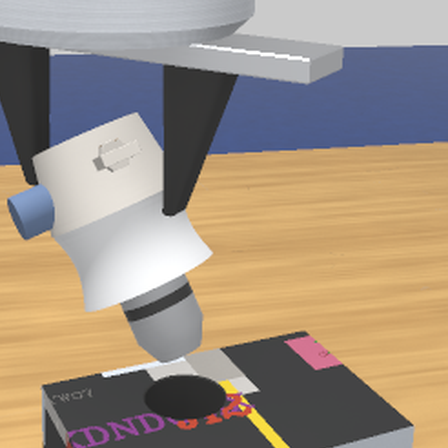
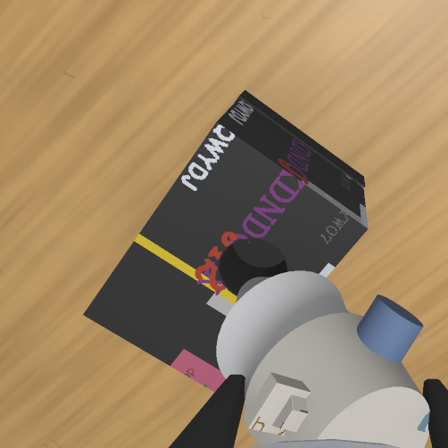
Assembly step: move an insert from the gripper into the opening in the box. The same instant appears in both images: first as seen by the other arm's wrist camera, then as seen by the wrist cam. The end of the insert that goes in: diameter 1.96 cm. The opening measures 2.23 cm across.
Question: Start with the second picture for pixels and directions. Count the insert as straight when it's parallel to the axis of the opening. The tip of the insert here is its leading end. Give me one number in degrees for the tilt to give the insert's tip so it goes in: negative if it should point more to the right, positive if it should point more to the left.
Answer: -28°
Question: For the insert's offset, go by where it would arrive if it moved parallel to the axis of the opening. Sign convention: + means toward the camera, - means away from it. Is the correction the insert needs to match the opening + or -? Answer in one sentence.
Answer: The correction is +.
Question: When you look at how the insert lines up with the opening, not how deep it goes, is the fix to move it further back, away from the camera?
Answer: No
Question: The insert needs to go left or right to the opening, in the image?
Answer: Left
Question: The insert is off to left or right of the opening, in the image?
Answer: Right
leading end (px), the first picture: (180,352)
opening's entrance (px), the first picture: (185,396)
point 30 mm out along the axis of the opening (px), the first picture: (187,296)
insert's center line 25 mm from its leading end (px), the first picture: (144,269)
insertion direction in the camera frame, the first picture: [-0.02, 0.97, 0.25]
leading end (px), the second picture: (256,295)
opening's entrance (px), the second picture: (253,270)
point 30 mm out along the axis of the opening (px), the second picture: (235,324)
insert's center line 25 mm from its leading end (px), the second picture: (289,340)
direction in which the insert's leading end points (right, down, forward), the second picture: [-0.47, -0.32, 0.82]
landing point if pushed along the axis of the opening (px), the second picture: (261,276)
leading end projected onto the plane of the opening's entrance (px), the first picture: (180,389)
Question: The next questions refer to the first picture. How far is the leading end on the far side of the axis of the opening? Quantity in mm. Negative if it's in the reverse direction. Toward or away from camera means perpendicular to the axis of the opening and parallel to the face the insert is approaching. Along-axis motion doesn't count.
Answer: 3
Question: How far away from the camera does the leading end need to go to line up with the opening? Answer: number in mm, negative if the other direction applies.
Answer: -3
